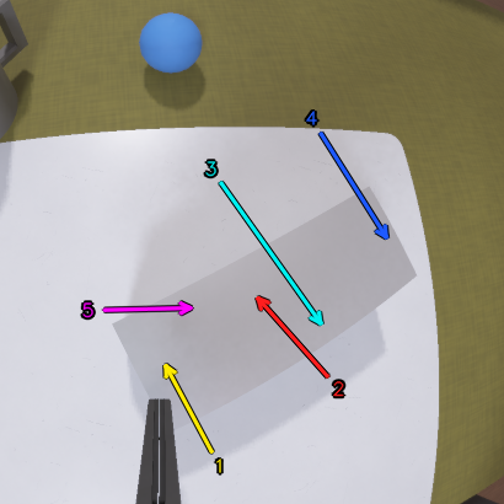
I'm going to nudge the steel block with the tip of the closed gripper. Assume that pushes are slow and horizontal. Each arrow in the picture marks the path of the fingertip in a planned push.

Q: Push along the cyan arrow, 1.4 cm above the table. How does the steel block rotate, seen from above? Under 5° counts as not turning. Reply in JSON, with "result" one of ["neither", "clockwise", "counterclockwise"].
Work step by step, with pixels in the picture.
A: The push goes from (221, 183) to (320, 323).
In the picture, it goes mostly down.
The center of mass is at (271, 304). Projected to the push's height, it's at (265, 306).
The push's line passes right of the center of mass.
Pushing down, right of the center of mass, turns it clockwise.
Answer: {"result": "clockwise"}
